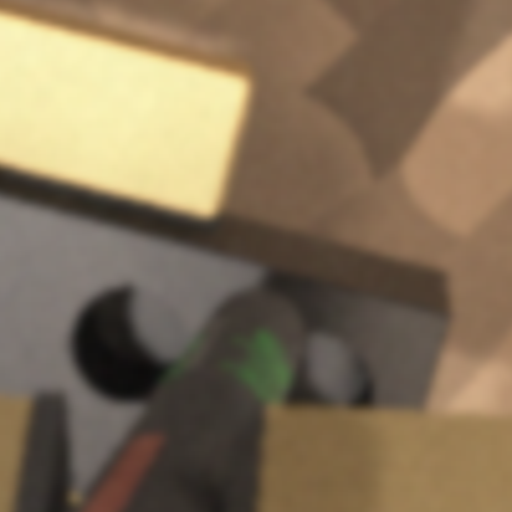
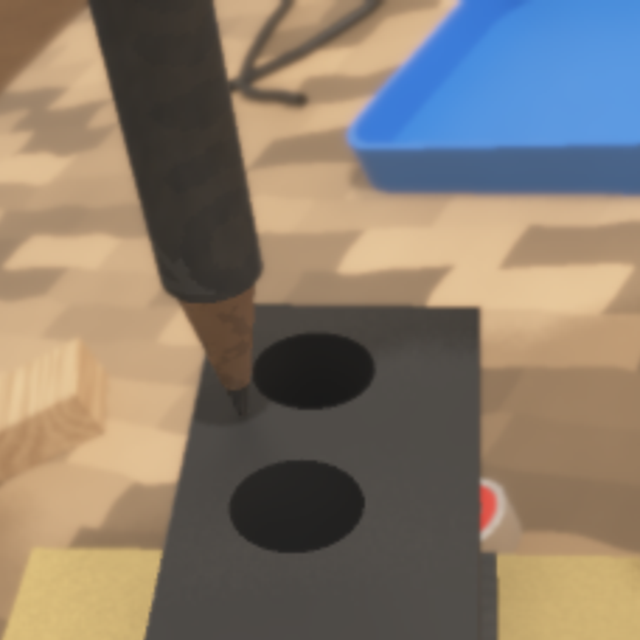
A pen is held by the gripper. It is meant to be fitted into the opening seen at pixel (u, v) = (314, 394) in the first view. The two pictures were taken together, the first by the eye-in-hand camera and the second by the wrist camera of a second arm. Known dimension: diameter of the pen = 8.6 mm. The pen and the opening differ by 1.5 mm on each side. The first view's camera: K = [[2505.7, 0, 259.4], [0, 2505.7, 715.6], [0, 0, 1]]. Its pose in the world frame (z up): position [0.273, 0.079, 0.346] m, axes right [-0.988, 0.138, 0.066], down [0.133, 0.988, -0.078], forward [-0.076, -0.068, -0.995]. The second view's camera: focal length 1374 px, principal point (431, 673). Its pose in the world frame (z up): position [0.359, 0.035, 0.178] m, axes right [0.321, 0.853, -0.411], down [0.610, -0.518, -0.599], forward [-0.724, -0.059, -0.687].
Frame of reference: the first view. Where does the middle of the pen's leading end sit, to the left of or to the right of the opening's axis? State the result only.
Left
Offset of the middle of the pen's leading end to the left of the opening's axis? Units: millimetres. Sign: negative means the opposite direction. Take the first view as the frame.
4.8
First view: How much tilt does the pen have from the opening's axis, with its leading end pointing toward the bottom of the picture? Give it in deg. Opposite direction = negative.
4
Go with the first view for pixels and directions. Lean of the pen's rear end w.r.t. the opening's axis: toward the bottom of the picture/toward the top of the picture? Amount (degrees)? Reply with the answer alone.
Up, 4°
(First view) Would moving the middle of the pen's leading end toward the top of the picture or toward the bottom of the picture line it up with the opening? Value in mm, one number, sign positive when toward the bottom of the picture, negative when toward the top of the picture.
7.3
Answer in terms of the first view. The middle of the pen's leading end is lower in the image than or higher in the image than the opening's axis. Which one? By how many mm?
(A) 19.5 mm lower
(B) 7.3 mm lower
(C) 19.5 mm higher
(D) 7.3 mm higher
D
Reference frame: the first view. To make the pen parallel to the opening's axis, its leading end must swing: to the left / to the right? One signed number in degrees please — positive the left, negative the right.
0
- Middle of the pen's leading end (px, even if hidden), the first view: (264, 318)
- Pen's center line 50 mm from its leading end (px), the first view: (228, 387)
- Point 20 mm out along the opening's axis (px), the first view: (307, 440)
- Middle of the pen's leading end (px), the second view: (243, 412)
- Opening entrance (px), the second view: (313, 370)
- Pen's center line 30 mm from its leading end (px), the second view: (172, 97)
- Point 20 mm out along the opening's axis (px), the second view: (297, 173)
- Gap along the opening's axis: 0.2 mm
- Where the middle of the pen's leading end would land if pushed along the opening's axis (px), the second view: (243, 414)
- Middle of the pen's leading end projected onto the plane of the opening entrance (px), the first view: (264, 318)
